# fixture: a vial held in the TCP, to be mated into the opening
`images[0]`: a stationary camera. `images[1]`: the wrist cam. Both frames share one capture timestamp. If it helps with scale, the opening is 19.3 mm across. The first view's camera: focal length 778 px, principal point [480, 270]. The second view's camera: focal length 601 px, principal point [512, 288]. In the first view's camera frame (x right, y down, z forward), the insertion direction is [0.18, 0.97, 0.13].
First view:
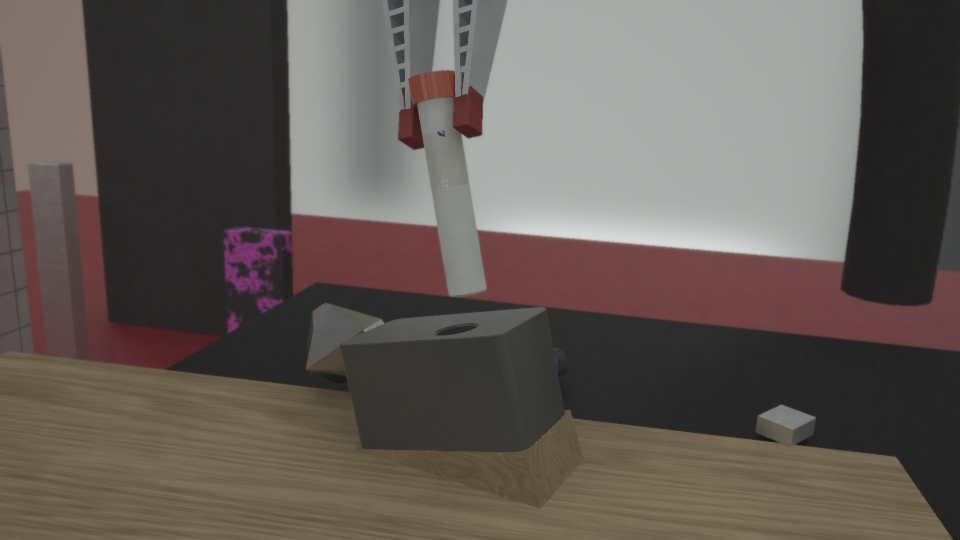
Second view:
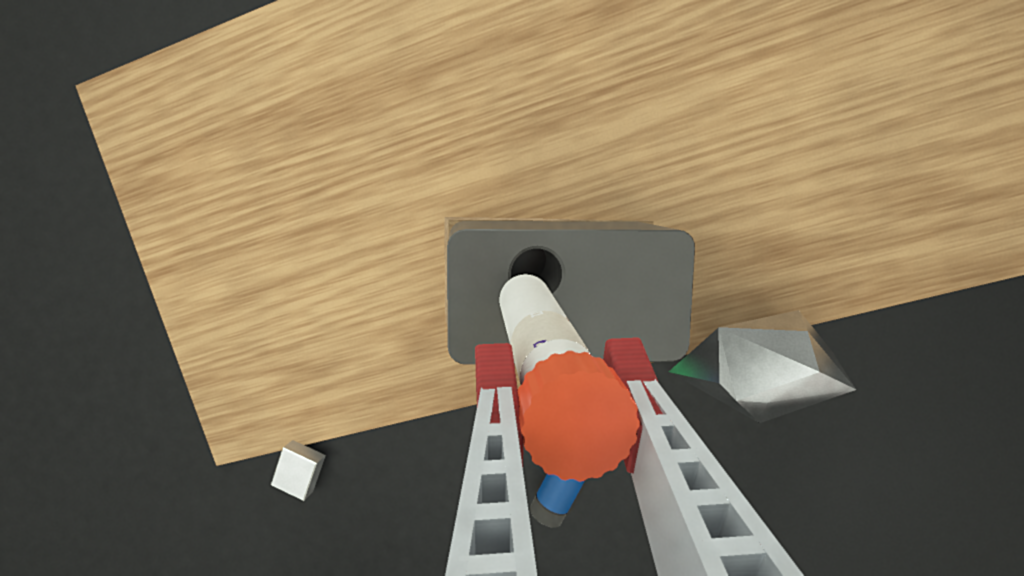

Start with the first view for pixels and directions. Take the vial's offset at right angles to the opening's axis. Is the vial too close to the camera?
No.

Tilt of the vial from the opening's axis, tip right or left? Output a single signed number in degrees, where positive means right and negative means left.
-2

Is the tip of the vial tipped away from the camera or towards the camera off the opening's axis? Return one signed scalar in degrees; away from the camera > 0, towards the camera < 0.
-3
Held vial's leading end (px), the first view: [467, 293]
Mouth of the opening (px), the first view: [456, 329]
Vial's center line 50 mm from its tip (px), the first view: [450, 186]
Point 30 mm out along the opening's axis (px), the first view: [443, 265]
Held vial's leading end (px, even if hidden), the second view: [524, 298]
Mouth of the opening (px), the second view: [536, 274]
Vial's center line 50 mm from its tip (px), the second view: [544, 343]
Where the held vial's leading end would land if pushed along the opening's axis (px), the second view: [520, 291]
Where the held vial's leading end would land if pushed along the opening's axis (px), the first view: [473, 324]
